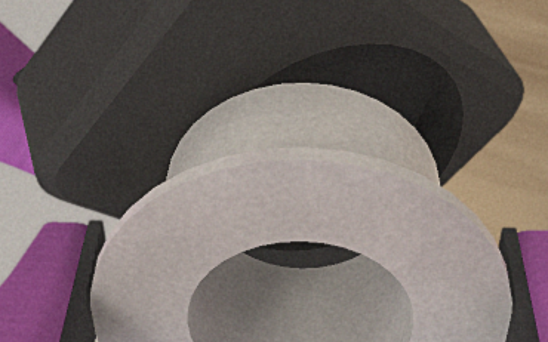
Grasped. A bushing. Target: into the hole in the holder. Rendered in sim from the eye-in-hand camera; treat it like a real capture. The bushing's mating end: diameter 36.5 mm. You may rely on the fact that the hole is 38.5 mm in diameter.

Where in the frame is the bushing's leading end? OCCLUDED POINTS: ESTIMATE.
[302, 197]
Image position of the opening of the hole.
[335, 156]
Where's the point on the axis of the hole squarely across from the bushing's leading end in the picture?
[351, 189]
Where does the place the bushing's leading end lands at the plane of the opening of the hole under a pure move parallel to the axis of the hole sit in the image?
[287, 163]
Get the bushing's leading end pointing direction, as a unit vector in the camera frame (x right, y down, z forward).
[0.02, -0.69, 0.73]
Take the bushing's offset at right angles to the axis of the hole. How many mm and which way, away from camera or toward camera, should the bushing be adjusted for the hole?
3.0 mm away from the camera.
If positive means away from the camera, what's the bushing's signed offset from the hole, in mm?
-3.0 mm
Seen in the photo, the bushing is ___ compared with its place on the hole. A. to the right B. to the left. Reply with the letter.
B
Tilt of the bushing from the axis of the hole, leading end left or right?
Right
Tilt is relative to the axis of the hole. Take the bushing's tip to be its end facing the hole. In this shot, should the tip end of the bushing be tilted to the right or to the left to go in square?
It should be tilted to the left.
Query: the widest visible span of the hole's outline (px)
277 px
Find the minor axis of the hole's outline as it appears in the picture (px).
184 px
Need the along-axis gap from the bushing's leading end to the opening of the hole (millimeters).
6.7 mm
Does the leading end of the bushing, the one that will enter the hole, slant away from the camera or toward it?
away
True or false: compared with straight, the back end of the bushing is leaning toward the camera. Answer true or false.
true
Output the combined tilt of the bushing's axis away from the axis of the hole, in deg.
20 degrees
